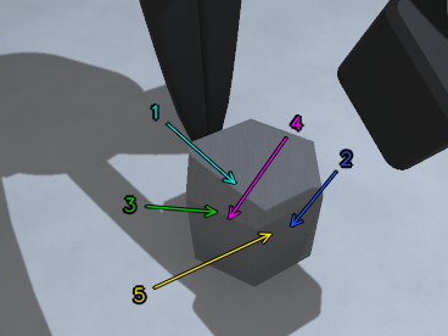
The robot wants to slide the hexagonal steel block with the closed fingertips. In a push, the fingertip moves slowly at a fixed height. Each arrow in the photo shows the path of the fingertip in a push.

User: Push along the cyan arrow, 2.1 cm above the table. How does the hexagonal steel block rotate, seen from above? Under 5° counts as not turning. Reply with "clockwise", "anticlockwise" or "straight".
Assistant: straight
